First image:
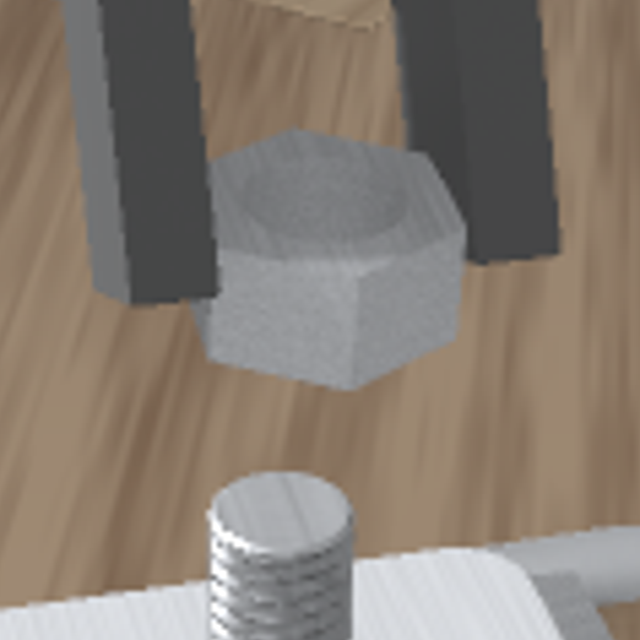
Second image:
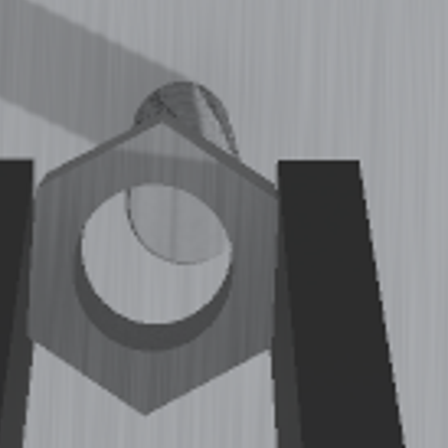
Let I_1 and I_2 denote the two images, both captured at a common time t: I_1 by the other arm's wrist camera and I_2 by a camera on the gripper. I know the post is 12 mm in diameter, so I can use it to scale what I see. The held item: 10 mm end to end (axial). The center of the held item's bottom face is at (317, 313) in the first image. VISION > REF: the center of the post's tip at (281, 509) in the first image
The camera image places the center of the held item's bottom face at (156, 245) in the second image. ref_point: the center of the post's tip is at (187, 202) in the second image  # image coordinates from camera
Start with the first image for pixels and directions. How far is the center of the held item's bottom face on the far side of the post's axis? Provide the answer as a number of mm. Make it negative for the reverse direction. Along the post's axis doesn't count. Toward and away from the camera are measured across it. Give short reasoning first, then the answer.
Leading end at (317, 313), post at (281, 509)
Gap along the axis ≈ 17.7 mm
Pushed straight on, it lands at (314, 503)
Its miss has a component of 6.8 px farther from the camera
Scale that way ≈ 7.1 px/mm
Offset = 6.8 / 7.1 = 1.0 mm
Final answer: 1.0
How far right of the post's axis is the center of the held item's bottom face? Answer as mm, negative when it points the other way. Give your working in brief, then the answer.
Leading end at (317, 313), post at (281, 509)
Gap along the axis ≈ 17.7 mm
Pushed straight on, it lands at (314, 503)
Its miss has a component of 33.0 px right
Scale that way ≈ 12.47 px/mm
Offset = 33.0 / 12.47 = 2.6 mm
Final answer: 2.6
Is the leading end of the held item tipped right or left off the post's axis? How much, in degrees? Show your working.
Leading end at (317, 313)
10 mm back along its center line: (324, 201)
If it were straight, that would be at (319, 199)
The difference has a component of 5.0 px right
At about 13.29 px/mm, that's 5.0 / 13.29 = 0.4 mm
Its tail end leans asin(0.4 / 10) = 2° that way, so its leading end points left
Final answer: Left, 2°
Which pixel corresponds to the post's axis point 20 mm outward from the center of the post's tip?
(283, 293)
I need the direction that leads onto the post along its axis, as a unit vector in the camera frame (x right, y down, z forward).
[-0.02, 0.86, 0.51]
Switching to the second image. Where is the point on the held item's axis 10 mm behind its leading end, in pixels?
(153, 267)
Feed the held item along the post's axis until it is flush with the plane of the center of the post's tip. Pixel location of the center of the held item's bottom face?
(157, 205)
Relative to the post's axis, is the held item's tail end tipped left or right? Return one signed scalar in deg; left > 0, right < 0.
1
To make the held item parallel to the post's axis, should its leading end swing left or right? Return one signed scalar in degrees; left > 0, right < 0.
1
